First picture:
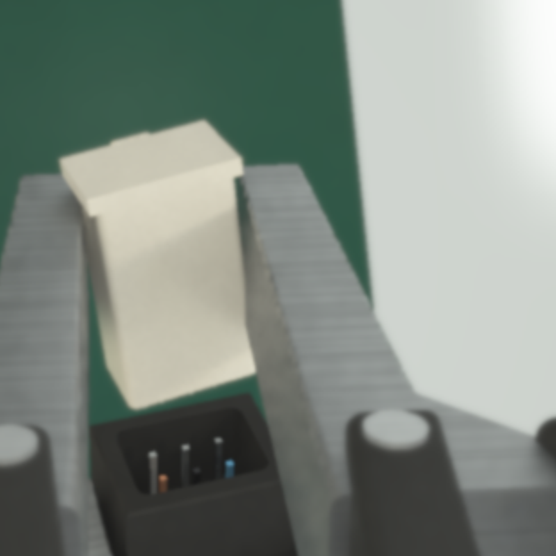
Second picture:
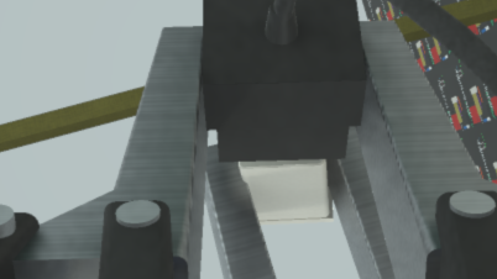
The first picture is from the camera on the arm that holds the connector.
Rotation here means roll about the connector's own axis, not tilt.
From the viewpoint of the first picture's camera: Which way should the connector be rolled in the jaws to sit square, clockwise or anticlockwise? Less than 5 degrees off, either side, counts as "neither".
clockwise

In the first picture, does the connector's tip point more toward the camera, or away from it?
away

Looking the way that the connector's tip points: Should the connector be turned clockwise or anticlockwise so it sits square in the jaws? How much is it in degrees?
clockwise, 16 degrees

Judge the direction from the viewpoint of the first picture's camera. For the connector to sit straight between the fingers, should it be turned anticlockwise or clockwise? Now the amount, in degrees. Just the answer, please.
clockwise, 16 degrees
